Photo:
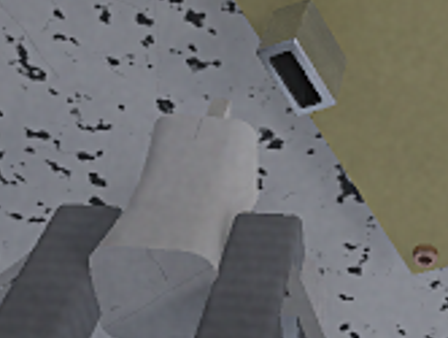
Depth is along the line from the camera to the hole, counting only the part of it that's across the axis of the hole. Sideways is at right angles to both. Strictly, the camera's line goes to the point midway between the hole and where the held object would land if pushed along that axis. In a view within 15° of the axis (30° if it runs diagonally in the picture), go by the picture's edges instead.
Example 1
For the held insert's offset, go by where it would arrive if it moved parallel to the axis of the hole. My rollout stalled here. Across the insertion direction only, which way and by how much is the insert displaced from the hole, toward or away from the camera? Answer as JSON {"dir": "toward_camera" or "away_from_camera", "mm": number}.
{"dir": "away_from_camera", "mm": 5}

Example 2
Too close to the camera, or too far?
Too far.

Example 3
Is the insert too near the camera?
No

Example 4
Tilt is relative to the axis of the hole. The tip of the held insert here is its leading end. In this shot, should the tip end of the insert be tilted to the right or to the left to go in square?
It should be tilted to the right.

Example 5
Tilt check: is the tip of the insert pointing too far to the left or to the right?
left

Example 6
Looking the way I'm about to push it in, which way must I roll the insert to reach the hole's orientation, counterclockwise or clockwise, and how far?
Counterclockwise, 29°.

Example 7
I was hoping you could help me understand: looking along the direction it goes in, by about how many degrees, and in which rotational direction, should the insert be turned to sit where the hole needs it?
29° counterclockwise

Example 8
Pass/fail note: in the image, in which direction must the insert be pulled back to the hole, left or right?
Right

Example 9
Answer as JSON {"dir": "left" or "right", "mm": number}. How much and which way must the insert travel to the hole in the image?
{"dir": "right", "mm": 8}

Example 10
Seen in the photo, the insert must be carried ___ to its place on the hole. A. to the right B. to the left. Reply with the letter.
A
